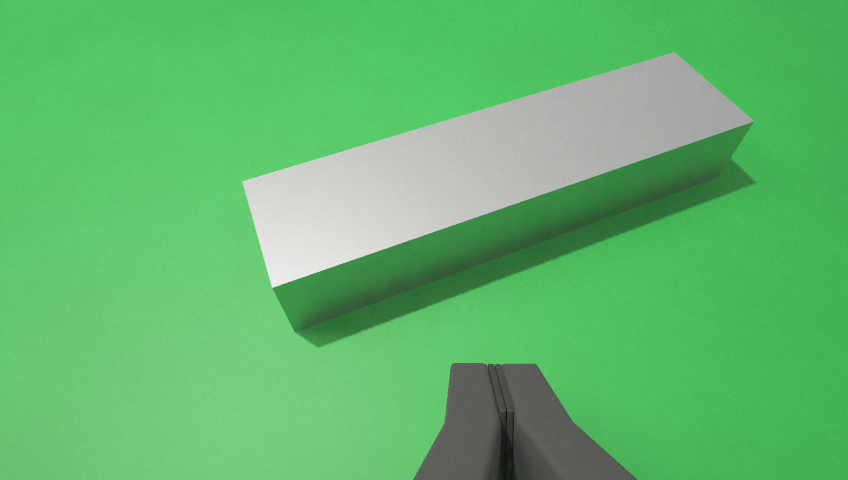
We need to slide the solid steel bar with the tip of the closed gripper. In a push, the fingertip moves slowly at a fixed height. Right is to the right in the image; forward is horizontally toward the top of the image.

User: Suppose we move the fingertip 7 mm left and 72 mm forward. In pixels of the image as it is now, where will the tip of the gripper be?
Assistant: [456, 189]

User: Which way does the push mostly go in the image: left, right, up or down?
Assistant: up

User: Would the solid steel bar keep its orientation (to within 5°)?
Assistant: No.
